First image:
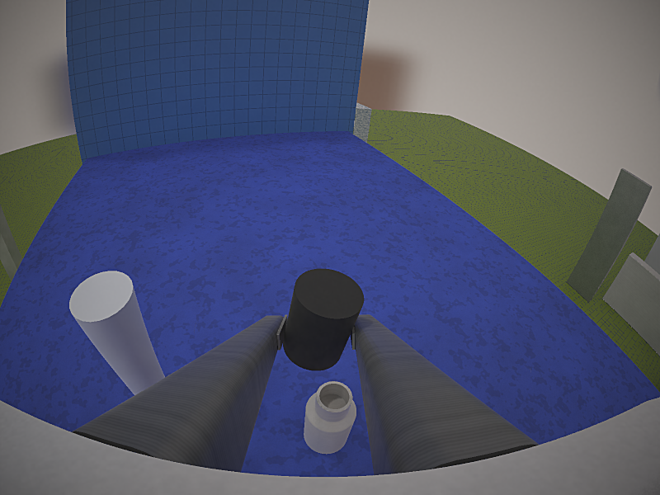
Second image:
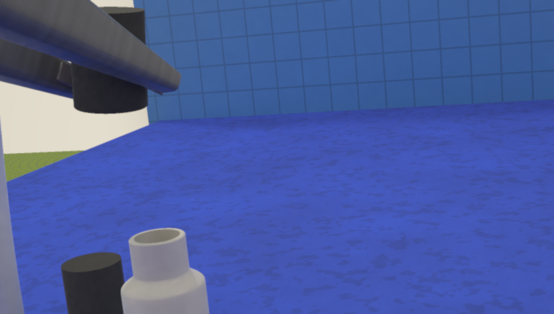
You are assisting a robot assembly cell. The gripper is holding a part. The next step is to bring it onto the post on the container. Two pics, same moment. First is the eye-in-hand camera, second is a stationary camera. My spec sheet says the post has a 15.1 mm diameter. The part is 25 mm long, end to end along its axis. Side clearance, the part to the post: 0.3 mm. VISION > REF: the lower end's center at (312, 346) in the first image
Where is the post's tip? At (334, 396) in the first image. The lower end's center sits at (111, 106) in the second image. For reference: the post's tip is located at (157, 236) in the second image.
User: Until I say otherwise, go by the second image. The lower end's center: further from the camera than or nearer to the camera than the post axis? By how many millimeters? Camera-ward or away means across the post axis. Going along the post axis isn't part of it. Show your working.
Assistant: The second image: lower end at (111, 106), post at (157, 236)
The first image: lower end at (312, 346), post at (334, 396)
Let g be the gap along the axis, d the offset away from the second image's camera, and s the offset to the right in the second image
s ≈ -7.4 mm
In the second image it looks 35.7 mm out along the axis: 0.96 g + 0.27 d = 35.7
In the first image it looks -10.4 mm across the axis (right is positive): -0.88 d + 0.47 s = -10.4
Solving: g = 35.0 mm, d = 7.9 mm
Answer: 7.9 mm further
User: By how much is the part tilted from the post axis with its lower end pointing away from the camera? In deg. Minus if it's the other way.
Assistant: 6
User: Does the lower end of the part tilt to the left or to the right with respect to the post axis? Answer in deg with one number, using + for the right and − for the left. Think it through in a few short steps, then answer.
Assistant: Lower end at (111, 106)
20 mm back along its center line: (107, 30)
If it were straight, that would be at (101, 30)
The difference has a component of 6.5 px to the right
At about 3.93 px/mm, that's 6.5 / 3.93 = 1.7 mm
Its top leans asin(1.7 / 20) = 5° that way, so its lower end points to the left
Answer: -5
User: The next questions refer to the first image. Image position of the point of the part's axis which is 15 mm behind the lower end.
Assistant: (322, 316)
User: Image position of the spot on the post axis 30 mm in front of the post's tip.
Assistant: (343, 355)
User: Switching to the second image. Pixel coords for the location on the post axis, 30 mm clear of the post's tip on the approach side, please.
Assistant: (142, 125)
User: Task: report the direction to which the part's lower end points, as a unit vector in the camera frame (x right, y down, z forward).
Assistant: [-0.01, 0.96, 0.27]
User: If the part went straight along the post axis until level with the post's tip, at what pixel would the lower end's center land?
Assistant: (128, 232)
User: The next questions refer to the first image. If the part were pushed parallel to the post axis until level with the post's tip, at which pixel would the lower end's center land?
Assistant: (308, 396)
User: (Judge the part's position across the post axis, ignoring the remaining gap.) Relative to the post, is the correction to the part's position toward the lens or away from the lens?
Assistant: Away from the lens
